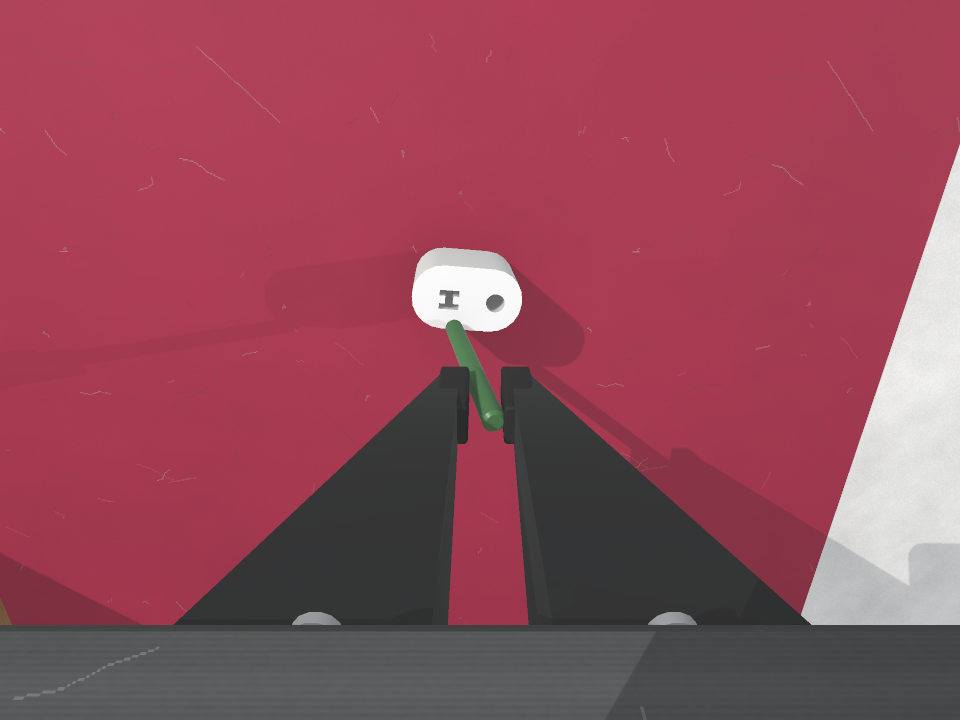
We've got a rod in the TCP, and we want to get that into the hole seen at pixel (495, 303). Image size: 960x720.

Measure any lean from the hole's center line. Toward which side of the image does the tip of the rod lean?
Left
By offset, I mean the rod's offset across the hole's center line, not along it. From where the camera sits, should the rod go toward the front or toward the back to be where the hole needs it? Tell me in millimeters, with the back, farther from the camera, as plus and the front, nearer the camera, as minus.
-5 mm
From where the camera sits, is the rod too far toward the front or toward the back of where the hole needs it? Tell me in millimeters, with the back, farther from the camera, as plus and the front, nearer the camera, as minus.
+5 mm
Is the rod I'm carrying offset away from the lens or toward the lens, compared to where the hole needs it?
It's offset away from the lens.
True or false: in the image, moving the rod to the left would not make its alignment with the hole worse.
False
